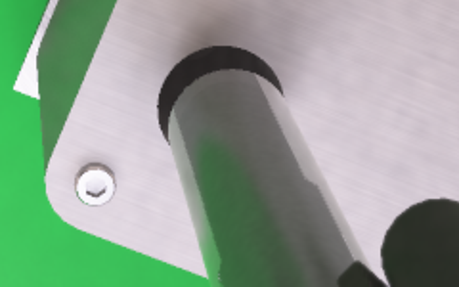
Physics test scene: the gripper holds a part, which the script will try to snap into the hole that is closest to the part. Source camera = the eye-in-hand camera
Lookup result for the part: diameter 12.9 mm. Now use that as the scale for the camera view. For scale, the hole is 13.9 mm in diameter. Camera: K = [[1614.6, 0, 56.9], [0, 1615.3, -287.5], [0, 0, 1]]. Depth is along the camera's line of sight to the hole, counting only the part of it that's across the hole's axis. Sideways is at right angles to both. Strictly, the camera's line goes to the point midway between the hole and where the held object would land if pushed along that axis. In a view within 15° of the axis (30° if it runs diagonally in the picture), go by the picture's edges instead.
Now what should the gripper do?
It's lined up and straight, so push it straight in.

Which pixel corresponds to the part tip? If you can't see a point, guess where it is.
[228, 125]

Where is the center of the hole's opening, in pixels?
[221, 107]

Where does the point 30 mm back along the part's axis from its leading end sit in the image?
[279, 253]

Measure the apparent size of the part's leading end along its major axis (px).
111 px

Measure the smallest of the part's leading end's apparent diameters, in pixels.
106 px

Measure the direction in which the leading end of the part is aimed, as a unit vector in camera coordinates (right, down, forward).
[-0.04, -0.11, 0.99]

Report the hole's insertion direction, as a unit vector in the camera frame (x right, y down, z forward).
[-0.04, -0.10, 0.99]

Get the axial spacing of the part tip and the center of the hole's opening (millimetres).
6.7 mm

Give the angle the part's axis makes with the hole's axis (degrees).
0 degrees
